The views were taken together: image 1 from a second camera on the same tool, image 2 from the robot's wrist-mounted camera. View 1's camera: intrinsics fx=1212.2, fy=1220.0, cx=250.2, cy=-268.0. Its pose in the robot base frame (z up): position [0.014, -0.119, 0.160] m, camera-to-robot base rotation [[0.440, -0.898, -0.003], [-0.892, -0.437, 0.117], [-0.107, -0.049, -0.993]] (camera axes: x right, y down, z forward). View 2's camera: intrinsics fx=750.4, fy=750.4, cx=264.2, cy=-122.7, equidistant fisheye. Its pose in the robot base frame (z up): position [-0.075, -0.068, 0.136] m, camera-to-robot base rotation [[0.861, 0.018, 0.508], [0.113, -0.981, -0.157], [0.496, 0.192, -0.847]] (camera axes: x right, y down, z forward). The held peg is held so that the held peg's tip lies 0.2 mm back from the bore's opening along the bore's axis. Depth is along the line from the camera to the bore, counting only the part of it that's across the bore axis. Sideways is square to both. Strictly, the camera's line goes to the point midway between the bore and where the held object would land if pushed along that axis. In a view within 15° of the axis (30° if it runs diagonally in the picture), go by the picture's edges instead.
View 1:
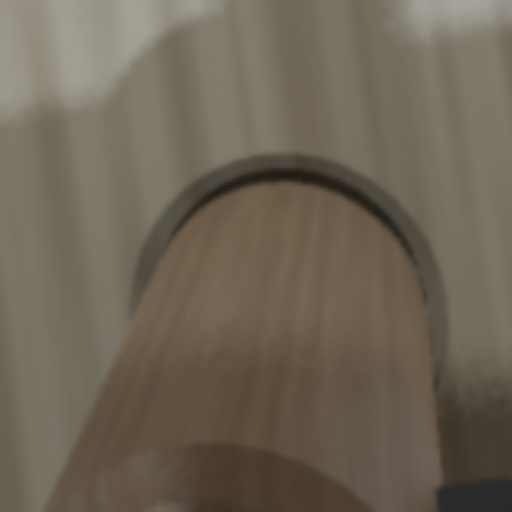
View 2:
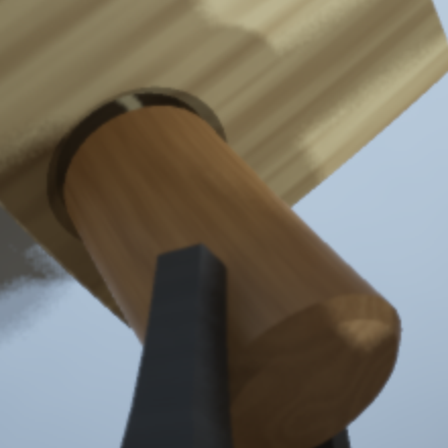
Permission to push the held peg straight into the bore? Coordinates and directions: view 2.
Yes. It's lined up and straight, so guide it straight in.
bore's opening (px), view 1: [287, 316]
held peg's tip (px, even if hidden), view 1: [287, 317]
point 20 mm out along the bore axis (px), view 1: [268, 424]
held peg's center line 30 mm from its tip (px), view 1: [255, 498]
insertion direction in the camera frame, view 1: [0.11, 0.05, 0.99]
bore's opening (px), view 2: [140, 173]
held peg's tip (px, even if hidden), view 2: [141, 173]
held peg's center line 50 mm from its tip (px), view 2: [314, 393]
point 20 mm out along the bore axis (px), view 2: [194, 246]
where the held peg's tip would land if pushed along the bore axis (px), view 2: [140, 173]
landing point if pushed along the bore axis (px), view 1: [287, 316]
